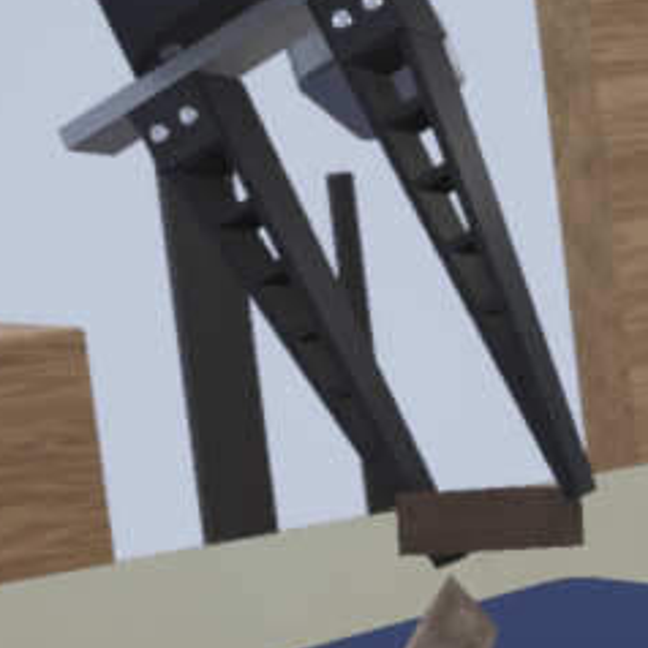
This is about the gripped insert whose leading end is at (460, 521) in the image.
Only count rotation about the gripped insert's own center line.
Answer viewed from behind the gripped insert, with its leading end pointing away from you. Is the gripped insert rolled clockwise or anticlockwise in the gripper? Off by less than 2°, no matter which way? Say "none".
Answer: anticlockwise
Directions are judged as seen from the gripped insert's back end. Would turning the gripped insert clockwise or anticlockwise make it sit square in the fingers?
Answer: clockwise
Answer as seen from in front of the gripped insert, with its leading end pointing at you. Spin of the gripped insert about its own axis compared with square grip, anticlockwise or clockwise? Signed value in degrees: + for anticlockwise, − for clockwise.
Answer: -23
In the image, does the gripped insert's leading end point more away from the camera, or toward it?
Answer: toward
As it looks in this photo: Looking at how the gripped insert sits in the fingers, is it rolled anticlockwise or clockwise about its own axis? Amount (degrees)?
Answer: clockwise, 23°
